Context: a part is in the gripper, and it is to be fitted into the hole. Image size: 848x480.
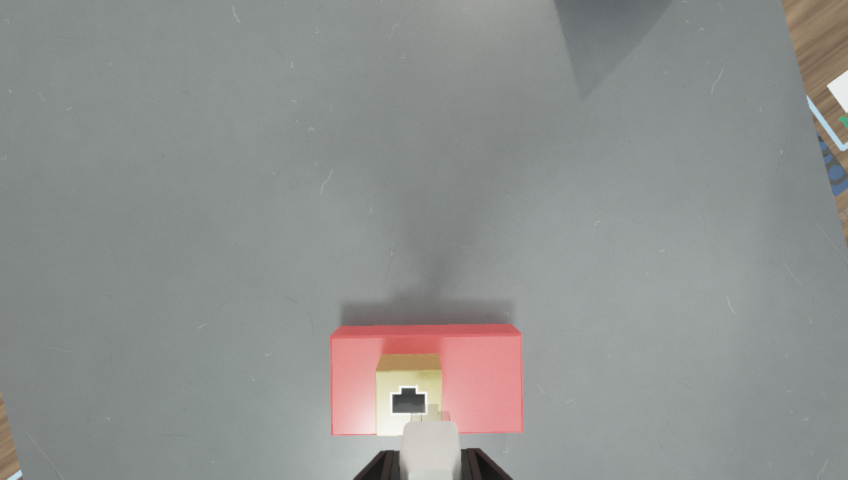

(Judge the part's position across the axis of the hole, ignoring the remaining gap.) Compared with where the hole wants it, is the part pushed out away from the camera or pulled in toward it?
Pulled in
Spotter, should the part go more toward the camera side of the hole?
No
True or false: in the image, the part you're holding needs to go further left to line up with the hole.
True
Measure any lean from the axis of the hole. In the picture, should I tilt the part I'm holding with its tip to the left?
Yes
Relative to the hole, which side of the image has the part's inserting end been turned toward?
Right
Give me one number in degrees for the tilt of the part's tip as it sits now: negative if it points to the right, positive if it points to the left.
-2°
